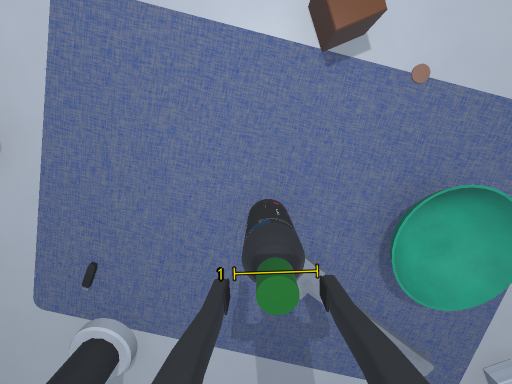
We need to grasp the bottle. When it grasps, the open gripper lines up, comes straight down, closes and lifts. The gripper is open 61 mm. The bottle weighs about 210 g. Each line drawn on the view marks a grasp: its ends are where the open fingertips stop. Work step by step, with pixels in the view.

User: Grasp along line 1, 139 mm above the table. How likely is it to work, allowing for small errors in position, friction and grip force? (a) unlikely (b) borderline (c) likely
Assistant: Open fingertips: [234, 273] and [317, 271]
Way in: clear.
The fingers overlap it by 23 mm from their tips.
Width at the pads: 27 mm
Once gripped, the pads press on it head-on.
Weight: about 210 g
Center of mass: [270, 238], 3 mm horizontally from the middle of where it's gripped
The pads can hold that.
Answer: c
